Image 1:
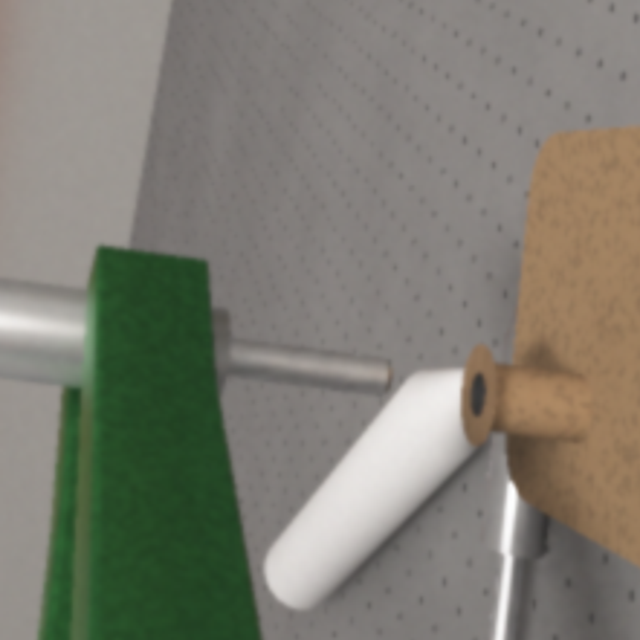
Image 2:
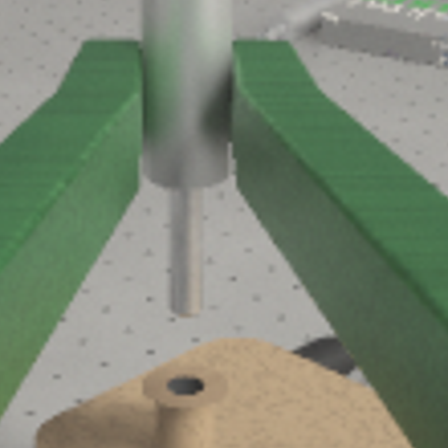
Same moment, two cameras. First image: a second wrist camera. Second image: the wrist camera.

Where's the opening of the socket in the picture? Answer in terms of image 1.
(478, 394)
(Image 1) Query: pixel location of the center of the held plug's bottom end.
(388, 377)
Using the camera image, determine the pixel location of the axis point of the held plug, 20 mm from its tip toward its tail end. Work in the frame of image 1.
(201, 353)
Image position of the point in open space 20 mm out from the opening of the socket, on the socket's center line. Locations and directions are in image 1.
(293, 370)
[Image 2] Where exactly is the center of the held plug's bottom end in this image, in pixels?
(186, 312)
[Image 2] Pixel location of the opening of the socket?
(185, 385)
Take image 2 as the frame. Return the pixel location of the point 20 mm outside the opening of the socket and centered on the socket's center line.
(186, 236)
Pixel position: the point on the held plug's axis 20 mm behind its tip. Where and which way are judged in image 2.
(186, 155)
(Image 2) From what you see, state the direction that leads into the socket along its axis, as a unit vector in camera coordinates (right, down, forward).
[0.00, 0.94, 0.33]
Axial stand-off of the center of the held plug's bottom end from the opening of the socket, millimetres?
10 mm
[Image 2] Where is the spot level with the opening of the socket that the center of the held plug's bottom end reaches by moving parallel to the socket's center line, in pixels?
(185, 383)
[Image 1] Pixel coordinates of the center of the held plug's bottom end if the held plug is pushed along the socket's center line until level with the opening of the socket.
(477, 389)
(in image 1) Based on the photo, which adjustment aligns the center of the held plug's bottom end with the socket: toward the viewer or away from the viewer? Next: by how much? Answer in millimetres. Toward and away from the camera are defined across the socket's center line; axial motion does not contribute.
0 mm
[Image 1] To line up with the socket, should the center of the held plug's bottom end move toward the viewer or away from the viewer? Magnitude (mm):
0 mm
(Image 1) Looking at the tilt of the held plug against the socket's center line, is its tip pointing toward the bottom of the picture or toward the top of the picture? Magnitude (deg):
0°
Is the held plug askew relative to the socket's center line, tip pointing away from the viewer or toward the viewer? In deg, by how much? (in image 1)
0°
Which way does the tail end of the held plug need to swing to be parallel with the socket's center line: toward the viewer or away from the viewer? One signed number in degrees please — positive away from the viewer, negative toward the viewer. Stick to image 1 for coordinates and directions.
0
